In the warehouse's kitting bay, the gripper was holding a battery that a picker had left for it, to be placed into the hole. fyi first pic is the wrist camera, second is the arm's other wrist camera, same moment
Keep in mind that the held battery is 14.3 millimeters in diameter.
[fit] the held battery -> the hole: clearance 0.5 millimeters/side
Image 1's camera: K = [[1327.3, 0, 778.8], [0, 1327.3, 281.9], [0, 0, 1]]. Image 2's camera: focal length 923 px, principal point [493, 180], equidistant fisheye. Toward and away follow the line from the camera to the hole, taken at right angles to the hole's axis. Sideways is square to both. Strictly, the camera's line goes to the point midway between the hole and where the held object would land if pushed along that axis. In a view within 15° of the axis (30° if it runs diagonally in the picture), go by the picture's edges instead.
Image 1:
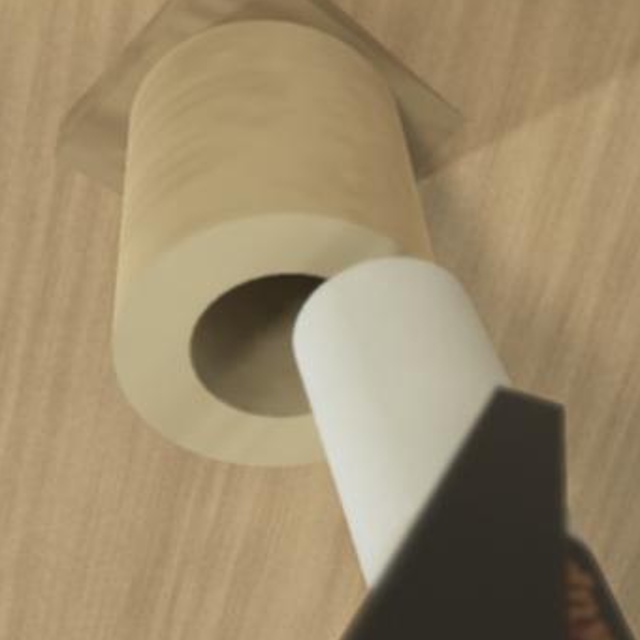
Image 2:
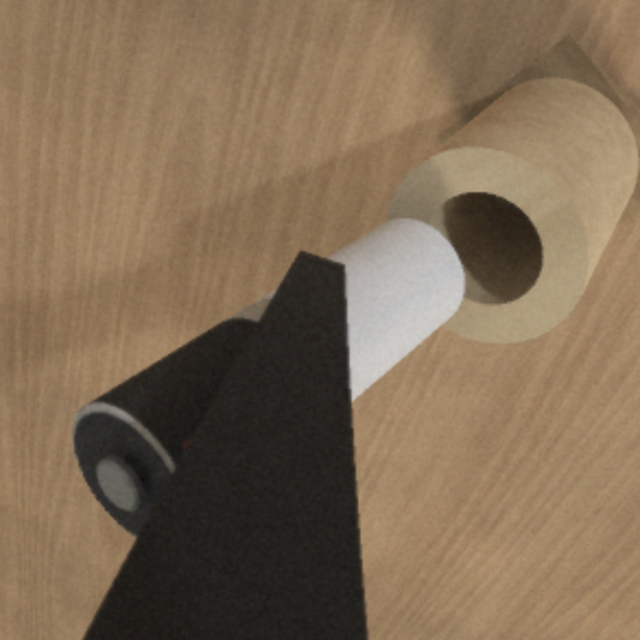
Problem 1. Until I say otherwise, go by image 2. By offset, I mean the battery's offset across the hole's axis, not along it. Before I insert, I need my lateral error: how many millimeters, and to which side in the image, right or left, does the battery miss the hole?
4.7 mm, left

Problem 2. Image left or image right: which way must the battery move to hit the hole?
Image right

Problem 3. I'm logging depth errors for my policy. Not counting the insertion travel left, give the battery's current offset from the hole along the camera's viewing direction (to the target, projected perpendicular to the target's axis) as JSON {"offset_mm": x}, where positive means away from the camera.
{"offset_mm": 7.0}

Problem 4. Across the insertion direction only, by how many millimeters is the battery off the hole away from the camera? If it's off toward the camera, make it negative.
+7.0 mm

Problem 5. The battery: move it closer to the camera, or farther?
Closer

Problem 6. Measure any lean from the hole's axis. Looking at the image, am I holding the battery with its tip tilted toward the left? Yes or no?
No
